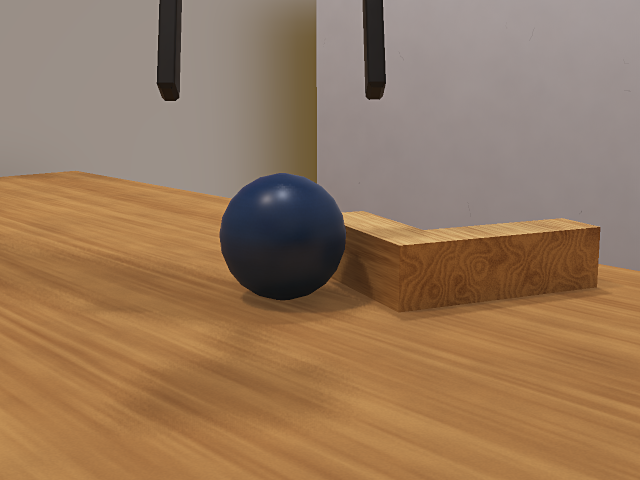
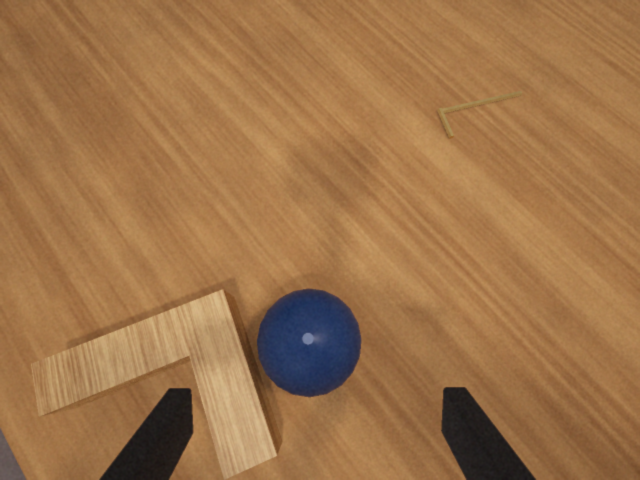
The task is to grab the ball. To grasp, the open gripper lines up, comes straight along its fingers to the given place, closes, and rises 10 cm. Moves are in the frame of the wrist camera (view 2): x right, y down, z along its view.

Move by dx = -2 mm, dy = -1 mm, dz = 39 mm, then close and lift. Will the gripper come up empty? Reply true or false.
true
